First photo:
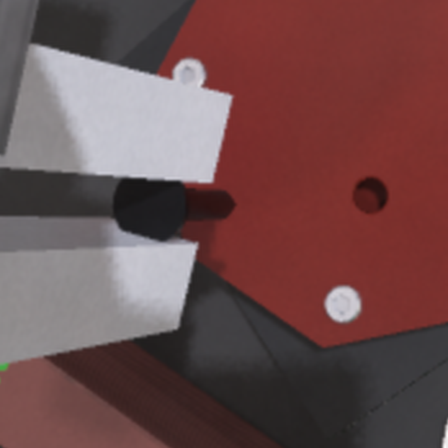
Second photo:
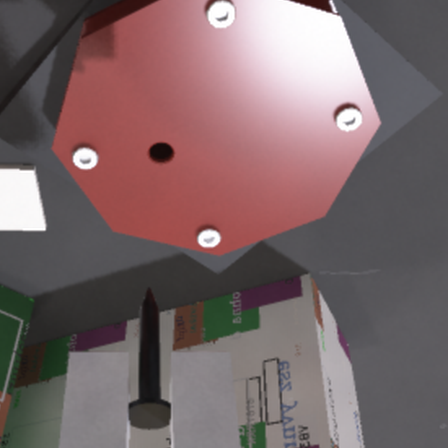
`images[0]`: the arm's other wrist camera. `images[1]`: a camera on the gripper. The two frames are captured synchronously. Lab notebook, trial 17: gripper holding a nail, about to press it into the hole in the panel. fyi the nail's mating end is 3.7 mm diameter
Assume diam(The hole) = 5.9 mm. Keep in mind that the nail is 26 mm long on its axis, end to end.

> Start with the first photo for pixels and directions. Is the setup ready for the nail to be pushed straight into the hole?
No. Swing the nail's tail end 4.6 degrees to the far side, pivoting on its tip. Shift the nail 2.3 mm toward the top of the picture and 2.9 mm to the near side. Then guide it straight in.
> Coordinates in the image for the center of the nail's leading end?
[234, 204]
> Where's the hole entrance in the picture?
[369, 195]
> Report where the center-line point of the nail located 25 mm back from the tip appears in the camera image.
[154, 205]
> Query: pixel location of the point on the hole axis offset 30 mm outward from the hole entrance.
[305, 190]
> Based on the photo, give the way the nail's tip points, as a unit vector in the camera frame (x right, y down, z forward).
[0.30, -0.02, 0.96]
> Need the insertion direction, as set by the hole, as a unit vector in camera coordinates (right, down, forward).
[0.37, 0.00, 0.93]
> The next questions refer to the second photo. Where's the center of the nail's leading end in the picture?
[149, 288]
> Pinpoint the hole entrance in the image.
[161, 153]
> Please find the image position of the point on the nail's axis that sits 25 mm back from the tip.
[149, 409]
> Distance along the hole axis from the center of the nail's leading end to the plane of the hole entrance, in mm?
47.6 mm
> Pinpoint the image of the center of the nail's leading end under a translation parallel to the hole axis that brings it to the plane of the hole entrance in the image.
[149, 145]
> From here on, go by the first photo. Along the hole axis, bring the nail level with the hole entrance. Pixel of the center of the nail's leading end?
[351, 208]
